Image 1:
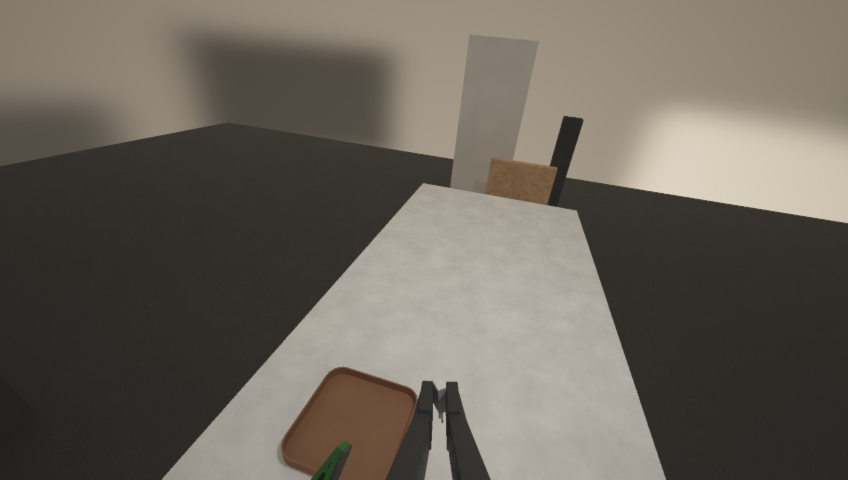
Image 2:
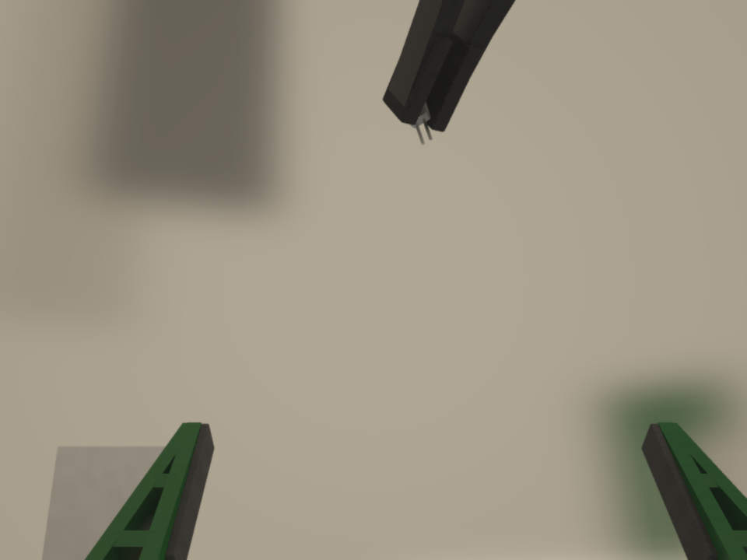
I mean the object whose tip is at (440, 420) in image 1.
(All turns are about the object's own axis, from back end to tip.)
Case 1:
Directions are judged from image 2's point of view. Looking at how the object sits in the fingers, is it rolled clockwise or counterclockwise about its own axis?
Clockwise
